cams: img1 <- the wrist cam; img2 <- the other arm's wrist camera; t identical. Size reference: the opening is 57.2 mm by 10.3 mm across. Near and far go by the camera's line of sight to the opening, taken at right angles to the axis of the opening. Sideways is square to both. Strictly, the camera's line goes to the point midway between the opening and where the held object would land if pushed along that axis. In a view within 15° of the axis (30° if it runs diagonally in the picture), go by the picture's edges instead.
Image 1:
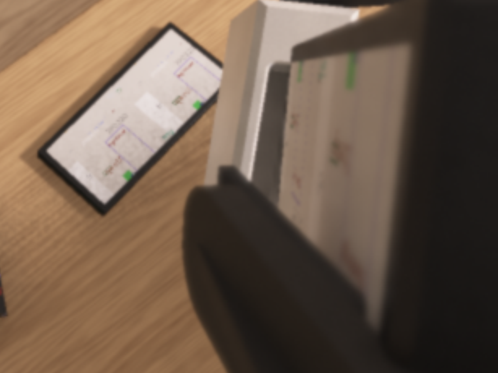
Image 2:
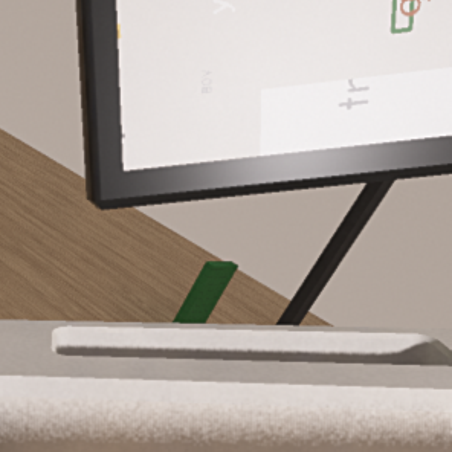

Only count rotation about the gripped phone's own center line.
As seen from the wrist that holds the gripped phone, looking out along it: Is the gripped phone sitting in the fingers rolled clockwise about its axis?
yes
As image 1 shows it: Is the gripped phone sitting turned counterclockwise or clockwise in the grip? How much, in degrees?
5° clockwise
